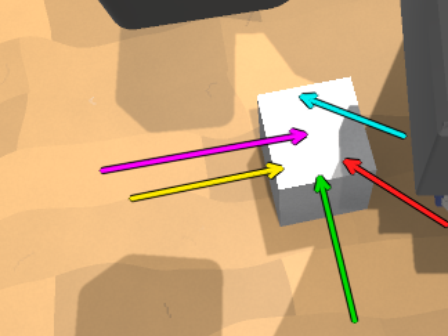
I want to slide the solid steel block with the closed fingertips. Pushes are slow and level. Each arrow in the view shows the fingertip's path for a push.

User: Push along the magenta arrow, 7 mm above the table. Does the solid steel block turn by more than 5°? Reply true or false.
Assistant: true
